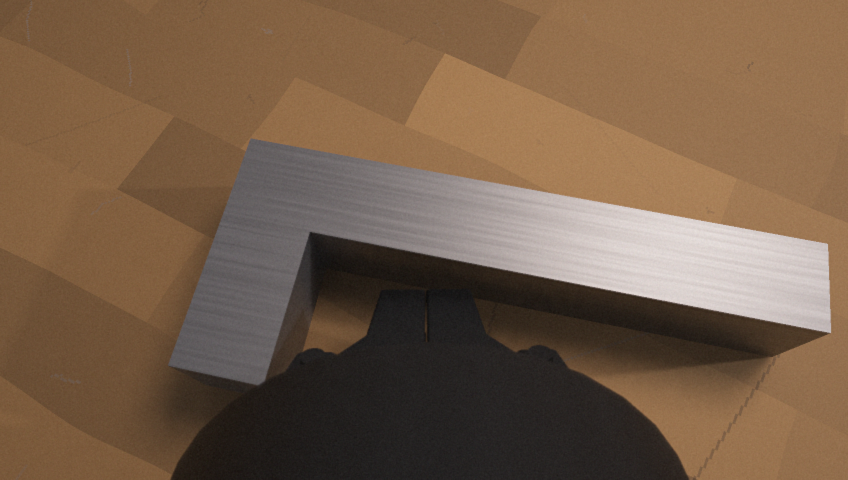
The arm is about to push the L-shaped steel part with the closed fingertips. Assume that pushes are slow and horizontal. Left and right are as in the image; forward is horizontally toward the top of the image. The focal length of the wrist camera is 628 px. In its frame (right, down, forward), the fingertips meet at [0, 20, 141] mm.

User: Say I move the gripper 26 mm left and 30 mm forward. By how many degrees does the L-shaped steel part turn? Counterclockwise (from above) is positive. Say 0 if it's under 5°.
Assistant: -18

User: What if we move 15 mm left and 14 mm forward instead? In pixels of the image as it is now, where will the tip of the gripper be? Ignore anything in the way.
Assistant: [363, 270]

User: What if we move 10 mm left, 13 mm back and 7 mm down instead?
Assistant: [380, 395]
